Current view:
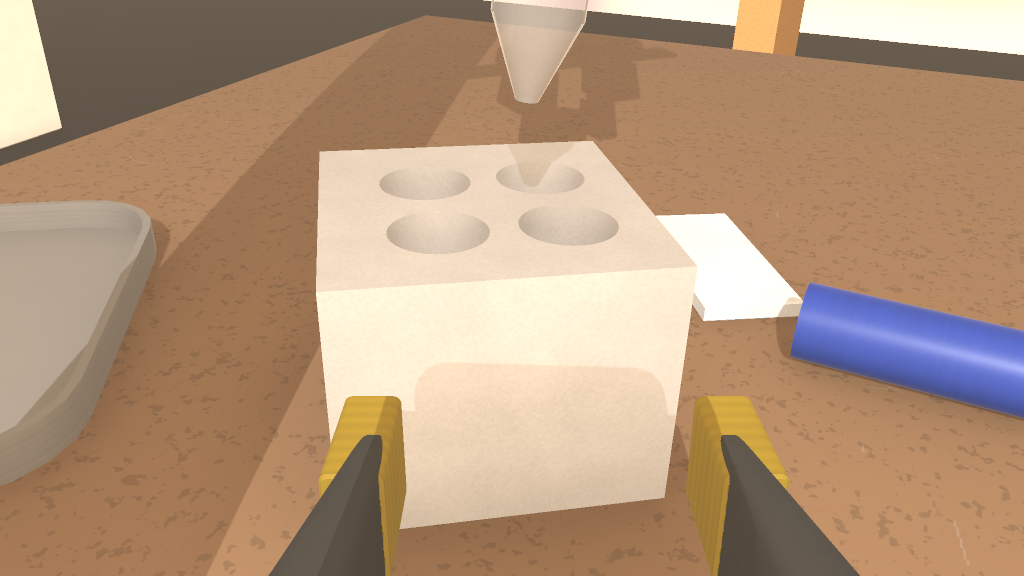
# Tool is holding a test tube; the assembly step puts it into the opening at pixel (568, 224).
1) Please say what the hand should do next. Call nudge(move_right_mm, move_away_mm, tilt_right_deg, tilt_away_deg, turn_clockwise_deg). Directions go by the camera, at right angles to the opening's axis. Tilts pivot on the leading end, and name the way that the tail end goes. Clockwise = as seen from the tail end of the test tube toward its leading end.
nudge(9.8, 3.4, -6, -3, 0)
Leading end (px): x=526, y=100
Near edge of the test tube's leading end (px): x=526, y=103
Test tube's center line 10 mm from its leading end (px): x=533, y=48
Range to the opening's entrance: 18.3 cm
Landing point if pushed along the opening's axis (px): x=522, y=228
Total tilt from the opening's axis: 7°
